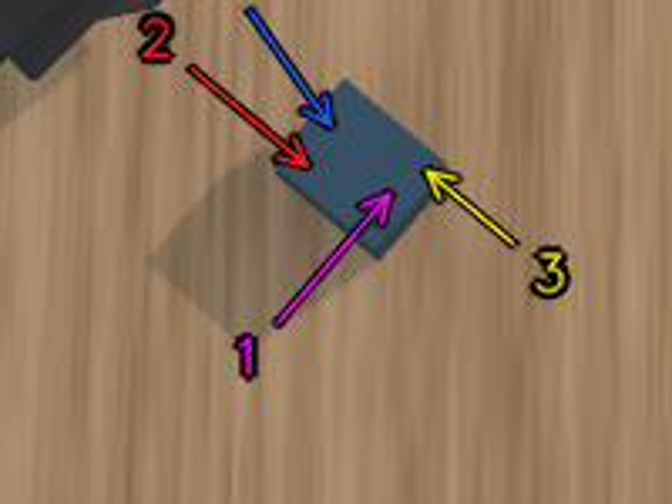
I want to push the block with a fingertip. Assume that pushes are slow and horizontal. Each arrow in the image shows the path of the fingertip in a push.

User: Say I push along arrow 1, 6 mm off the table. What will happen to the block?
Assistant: It slides, and turns counterclockwise by about 45° (seen from above).
